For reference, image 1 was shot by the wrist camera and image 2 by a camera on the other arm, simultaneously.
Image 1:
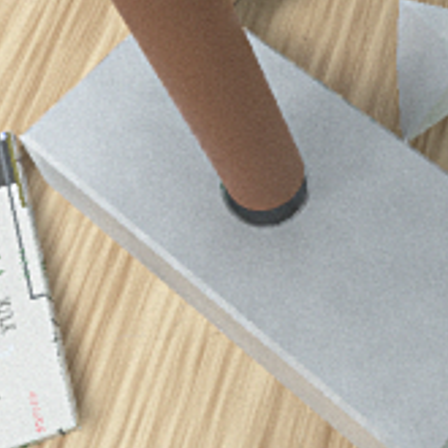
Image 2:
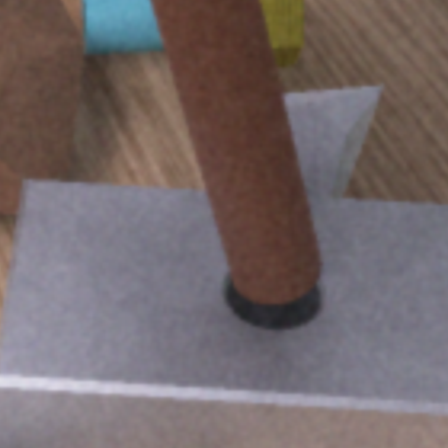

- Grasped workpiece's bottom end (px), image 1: (265, 174)
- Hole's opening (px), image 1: (265, 185)
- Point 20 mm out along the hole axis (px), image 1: (263, 149)
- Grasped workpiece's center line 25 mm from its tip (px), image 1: (233, 114)
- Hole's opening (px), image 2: (274, 291)
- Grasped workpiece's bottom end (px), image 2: (276, 268)
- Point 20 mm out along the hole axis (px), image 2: (283, 218)
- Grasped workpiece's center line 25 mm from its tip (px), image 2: (253, 180)
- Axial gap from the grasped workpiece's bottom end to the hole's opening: 6.3 mm
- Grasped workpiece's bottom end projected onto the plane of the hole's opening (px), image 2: (274, 291)
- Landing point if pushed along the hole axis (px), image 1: (265, 184)
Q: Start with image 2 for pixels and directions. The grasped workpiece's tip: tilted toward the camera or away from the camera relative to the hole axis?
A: Away
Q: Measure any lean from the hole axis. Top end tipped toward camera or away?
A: toward
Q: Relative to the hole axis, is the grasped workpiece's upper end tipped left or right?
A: Left
